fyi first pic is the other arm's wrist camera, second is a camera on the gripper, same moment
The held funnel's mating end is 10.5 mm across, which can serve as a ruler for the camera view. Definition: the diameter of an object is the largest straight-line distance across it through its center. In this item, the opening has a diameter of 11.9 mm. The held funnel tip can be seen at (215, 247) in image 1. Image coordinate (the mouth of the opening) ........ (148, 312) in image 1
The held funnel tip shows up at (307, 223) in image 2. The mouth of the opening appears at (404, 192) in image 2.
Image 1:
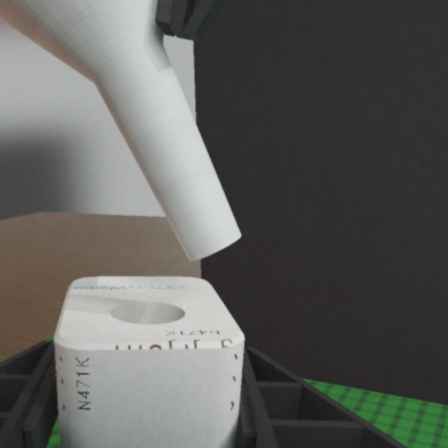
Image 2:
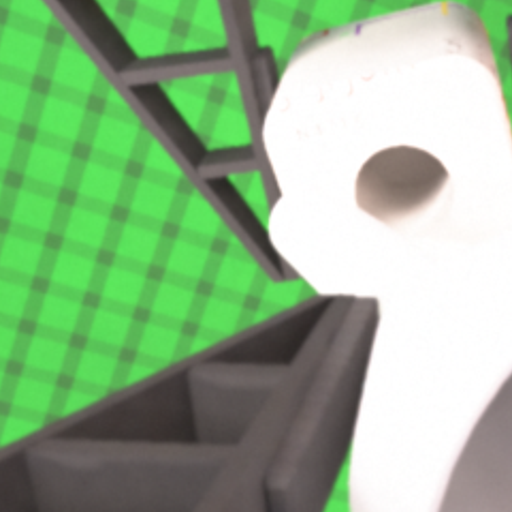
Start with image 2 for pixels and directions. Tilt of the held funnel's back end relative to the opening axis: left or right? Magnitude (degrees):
right, 28.0°
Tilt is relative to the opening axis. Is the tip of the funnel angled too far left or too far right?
Too far left
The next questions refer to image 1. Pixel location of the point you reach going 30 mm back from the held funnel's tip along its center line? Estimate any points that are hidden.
(118, 43)
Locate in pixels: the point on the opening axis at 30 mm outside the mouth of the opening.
(149, 104)
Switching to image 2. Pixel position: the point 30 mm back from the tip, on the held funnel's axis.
(445, 332)
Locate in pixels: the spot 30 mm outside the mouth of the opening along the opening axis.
(400, 303)
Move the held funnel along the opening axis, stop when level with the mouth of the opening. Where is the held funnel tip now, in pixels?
(315, 188)
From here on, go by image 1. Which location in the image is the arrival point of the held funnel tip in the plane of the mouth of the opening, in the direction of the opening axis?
(211, 317)
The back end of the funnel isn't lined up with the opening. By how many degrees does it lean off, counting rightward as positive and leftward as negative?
-28.1°
